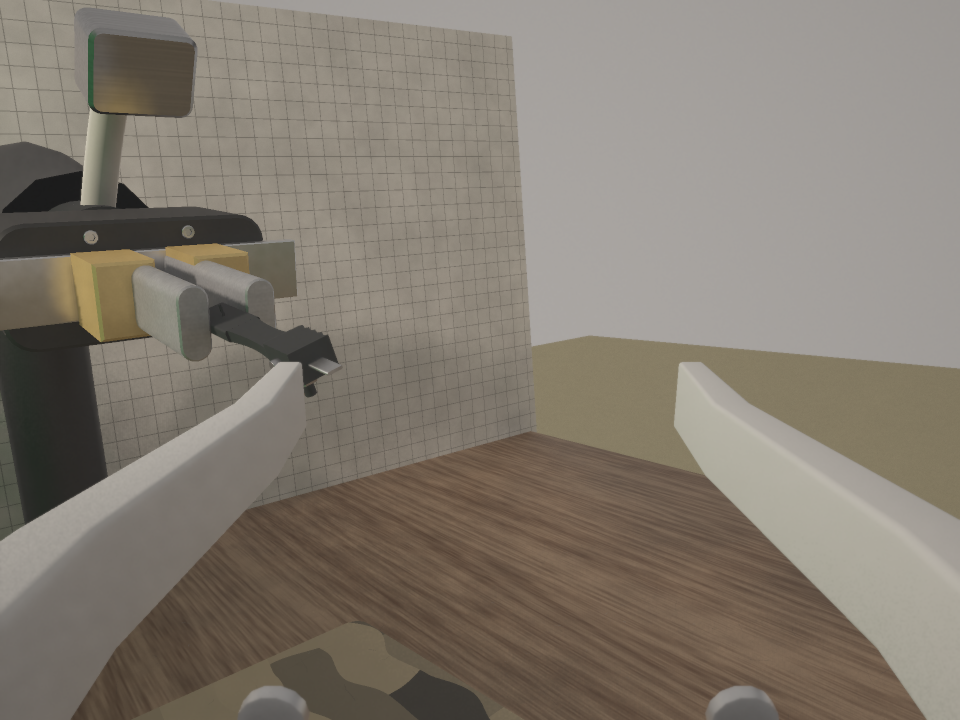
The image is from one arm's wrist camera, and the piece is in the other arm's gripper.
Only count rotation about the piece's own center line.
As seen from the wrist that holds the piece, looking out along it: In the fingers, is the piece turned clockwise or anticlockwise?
clockwise

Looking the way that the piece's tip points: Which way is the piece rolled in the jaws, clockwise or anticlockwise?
clockwise

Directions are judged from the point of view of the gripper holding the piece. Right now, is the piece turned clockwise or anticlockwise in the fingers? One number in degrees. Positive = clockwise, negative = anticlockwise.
17

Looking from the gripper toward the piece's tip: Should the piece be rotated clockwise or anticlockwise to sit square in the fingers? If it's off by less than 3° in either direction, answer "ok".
anticlockwise
